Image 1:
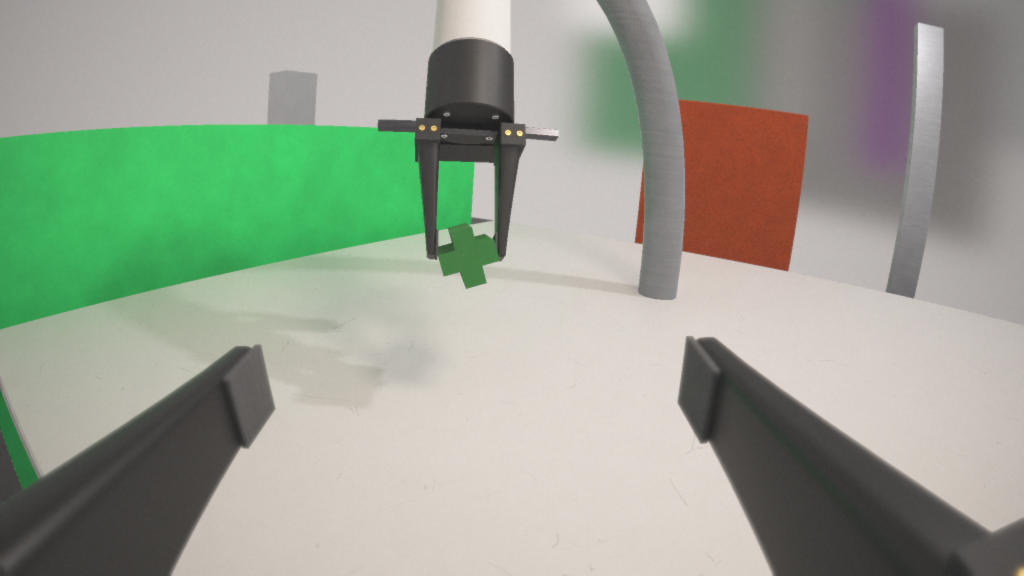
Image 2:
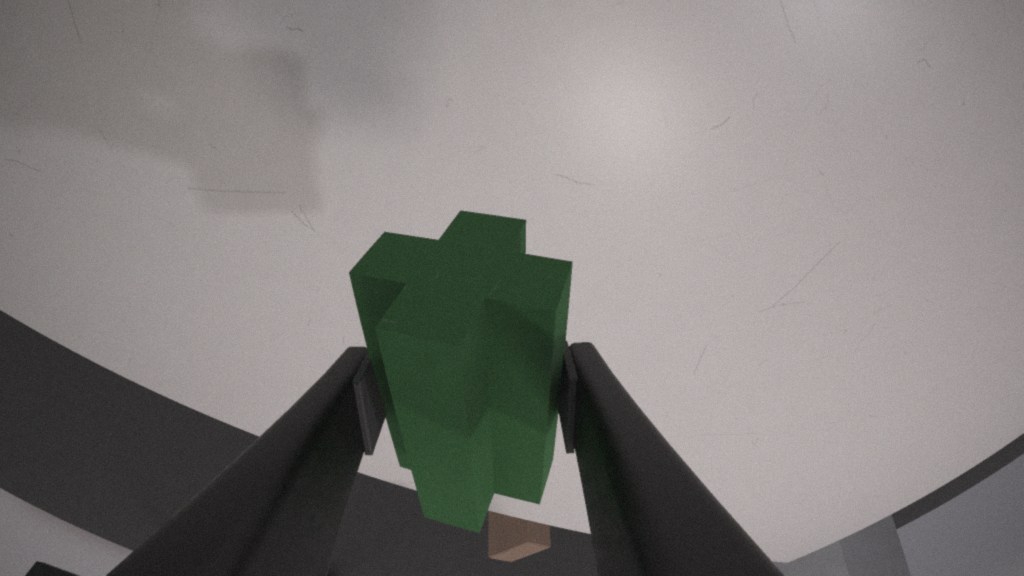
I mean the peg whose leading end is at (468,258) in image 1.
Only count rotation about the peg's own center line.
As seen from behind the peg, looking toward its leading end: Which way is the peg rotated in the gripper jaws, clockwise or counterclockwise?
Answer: Clockwise
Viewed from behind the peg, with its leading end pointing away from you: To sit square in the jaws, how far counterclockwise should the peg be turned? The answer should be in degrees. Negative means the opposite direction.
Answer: +17.7
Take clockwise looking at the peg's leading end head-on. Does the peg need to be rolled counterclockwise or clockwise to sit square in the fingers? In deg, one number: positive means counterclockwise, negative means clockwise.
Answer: -17.7
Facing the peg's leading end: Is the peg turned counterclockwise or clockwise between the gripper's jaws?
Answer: Counterclockwise
